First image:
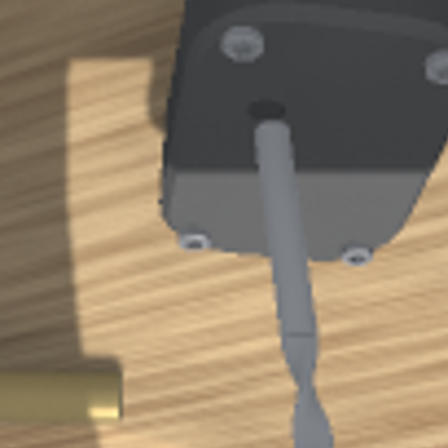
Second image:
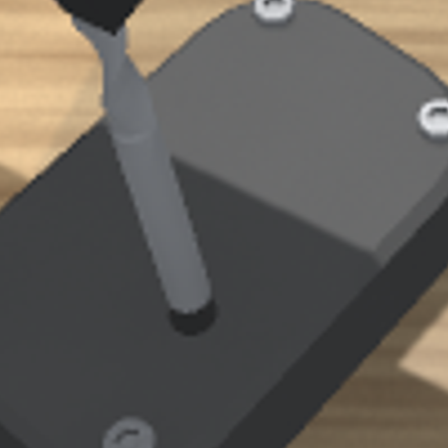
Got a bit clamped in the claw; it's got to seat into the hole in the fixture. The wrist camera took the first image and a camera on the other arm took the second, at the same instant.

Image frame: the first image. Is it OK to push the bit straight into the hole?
Not yet. Swing the bit's tail end 7° to the left and 3° nearer to the camera, pivoting on its leading end. Move the bit 0.5 mm to the left and 0.6 mm nearer to the camera. Then push it straight in.

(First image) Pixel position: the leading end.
[271, 127]

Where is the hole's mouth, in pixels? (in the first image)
[266, 111]

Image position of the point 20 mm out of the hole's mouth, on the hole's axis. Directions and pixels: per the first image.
[264, 264]

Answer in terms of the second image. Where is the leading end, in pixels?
[190, 296]

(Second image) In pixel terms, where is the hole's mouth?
[193, 313]

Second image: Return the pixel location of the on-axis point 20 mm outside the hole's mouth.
[167, 204]

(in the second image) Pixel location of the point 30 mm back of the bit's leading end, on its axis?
[122, 90]

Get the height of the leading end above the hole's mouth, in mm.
1.9 mm

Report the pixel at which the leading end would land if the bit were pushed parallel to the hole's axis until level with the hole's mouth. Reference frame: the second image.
[192, 305]

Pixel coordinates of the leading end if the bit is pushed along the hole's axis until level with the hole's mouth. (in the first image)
[271, 114]
